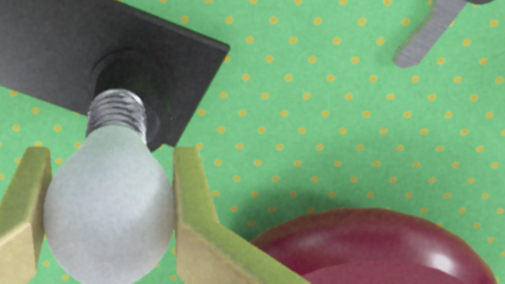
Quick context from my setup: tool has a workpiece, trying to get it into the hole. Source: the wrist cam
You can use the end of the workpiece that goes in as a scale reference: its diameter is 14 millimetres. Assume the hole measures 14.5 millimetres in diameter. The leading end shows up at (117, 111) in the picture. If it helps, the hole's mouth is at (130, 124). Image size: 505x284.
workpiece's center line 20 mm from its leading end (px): (112, 172)

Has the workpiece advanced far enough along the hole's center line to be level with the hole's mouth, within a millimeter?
yes
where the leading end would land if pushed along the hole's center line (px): (117, 110)
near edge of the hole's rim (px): (132, 100)
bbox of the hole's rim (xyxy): [101, 100, 159, 148]

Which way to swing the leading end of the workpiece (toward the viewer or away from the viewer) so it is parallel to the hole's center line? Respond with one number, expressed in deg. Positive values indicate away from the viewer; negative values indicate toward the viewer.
0

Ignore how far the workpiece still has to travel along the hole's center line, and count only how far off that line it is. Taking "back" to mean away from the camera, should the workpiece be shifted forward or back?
back

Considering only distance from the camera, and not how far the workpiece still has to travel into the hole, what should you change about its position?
Move it farther from the camera
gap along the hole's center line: 0.2 mm

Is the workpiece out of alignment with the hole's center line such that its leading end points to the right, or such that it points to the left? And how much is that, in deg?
0°
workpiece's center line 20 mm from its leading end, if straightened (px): (112, 171)
